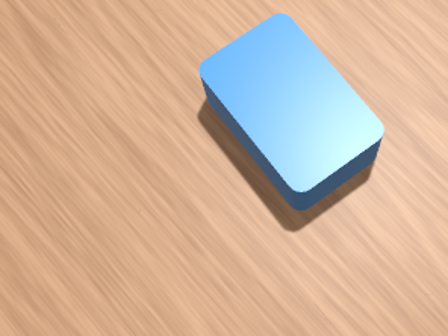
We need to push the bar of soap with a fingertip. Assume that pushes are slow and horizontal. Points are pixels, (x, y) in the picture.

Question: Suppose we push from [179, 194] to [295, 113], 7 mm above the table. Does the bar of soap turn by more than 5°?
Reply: No

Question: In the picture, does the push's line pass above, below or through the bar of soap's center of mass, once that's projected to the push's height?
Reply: Through it

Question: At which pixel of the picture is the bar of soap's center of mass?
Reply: [290, 112]
